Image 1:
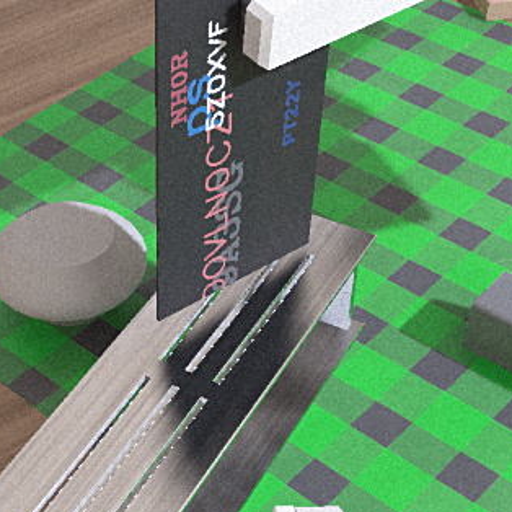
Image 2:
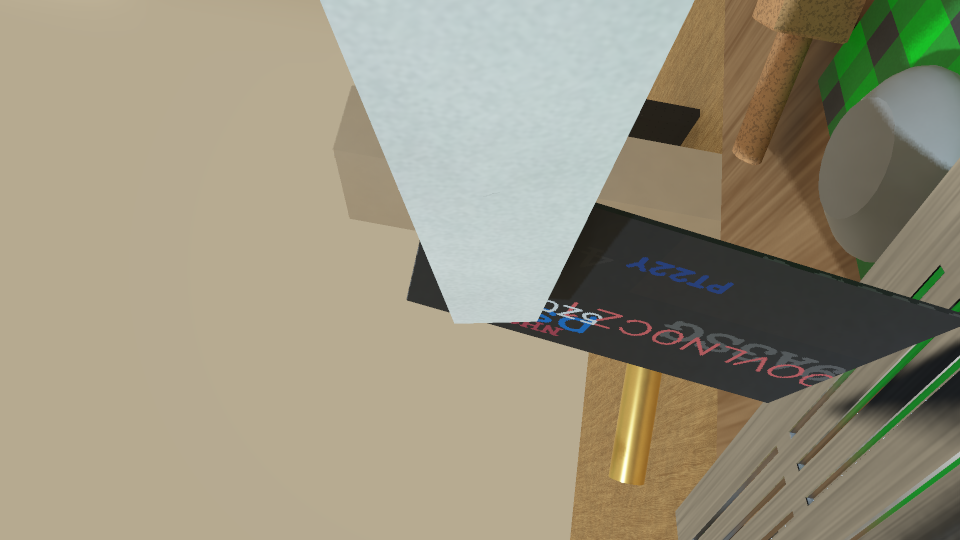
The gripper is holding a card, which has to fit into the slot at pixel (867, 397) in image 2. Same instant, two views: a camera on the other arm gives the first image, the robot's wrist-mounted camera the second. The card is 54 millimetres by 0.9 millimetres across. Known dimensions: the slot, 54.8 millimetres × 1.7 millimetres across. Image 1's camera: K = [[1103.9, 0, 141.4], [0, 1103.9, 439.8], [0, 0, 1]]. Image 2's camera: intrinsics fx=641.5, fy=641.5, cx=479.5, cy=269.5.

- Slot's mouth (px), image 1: (239, 305)
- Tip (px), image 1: (235, 280)
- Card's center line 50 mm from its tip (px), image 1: (245, 104)
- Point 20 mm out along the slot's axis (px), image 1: (241, 246)
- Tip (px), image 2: (851, 368)
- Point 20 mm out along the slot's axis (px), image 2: (765, 379)
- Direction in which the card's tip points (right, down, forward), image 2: [0.96, 0.28, 0.07]
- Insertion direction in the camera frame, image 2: [0.98, 0.18, 0.01]
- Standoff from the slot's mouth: 4.2 mm
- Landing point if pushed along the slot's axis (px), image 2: (872, 372)
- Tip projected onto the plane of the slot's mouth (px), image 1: (235, 292)
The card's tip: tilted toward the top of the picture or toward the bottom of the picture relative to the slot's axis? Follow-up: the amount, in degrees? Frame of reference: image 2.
Down, 6 deg
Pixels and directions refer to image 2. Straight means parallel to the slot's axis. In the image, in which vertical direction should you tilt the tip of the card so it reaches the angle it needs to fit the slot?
Up
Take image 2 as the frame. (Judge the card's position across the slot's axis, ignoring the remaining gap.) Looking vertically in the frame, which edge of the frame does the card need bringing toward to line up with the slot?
The bottom edge
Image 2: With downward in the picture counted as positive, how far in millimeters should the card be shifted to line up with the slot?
+5.0 mm
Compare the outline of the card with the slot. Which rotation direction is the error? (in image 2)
Clockwise
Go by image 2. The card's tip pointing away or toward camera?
away
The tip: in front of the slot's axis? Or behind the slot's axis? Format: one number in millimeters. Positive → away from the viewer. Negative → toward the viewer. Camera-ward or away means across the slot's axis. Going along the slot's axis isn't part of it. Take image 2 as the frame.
-0.6
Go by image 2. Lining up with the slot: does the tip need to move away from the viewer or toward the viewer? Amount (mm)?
Away, 0.6 mm
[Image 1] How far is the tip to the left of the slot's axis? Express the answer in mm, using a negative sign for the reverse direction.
1.3
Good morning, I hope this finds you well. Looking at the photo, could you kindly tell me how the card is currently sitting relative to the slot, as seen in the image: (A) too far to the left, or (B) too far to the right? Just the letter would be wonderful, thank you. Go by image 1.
A
